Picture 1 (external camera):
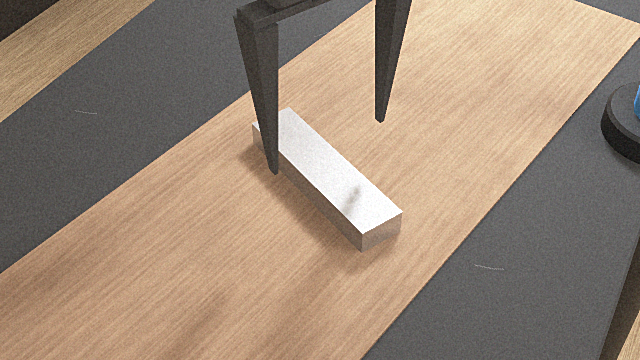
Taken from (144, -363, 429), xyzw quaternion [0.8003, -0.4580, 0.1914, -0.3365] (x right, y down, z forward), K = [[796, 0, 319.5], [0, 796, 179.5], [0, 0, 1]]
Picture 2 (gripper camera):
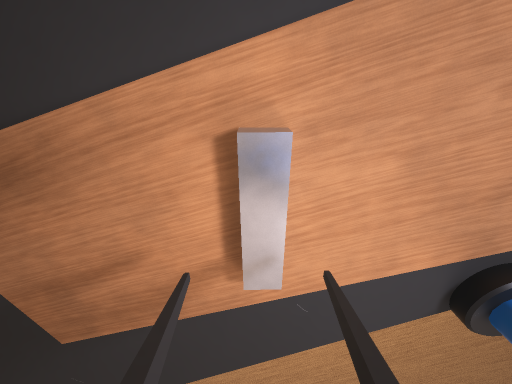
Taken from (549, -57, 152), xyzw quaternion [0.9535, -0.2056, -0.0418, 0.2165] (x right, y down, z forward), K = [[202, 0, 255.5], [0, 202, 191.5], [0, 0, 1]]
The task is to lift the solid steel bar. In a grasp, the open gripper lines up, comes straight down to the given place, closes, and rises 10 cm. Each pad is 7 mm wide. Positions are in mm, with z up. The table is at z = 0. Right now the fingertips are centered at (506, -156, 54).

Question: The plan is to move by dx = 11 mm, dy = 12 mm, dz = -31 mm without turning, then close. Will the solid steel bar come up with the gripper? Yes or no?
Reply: No
